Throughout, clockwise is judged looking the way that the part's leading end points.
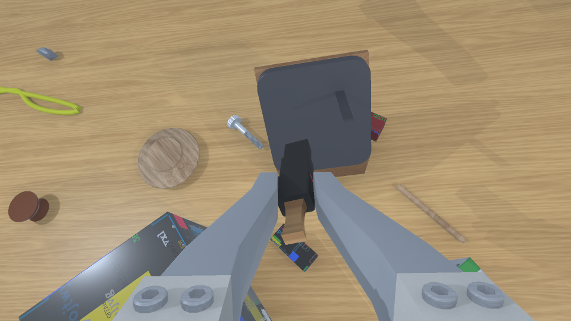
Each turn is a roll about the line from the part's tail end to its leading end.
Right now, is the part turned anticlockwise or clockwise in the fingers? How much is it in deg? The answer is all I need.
18.2° anticlockwise

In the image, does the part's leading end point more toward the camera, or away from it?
away
